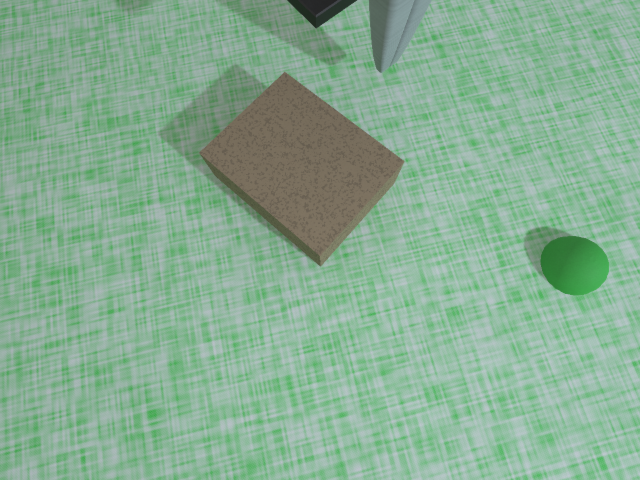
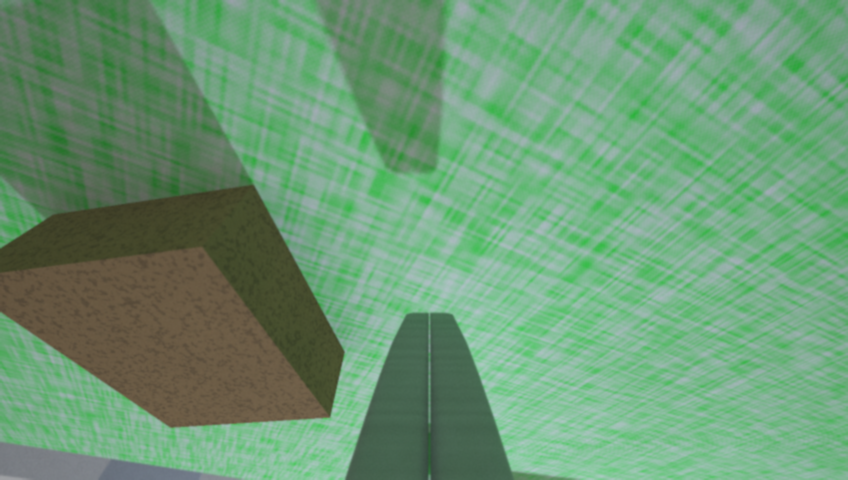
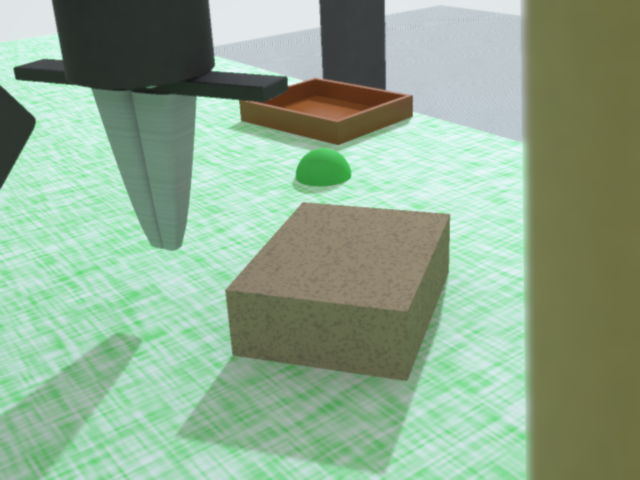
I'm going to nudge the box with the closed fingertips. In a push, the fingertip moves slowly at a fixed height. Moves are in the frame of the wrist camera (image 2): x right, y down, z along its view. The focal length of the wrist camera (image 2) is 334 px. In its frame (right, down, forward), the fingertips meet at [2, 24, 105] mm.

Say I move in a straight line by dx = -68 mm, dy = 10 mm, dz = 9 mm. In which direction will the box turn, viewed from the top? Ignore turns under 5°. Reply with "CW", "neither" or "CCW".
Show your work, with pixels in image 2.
The push goes from [429, 316] to [228, 338].
In image 2, it goes mostly left.
The center of mass is at [205, 326]. Projected to the push's height, it's at [192, 346].
The push's line passes through the center of mass.
Pushing left, through the center of mass, slides it with almost no turn.
Answer: neither

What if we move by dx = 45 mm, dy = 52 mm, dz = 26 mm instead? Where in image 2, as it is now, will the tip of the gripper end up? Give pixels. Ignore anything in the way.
[543, 434]
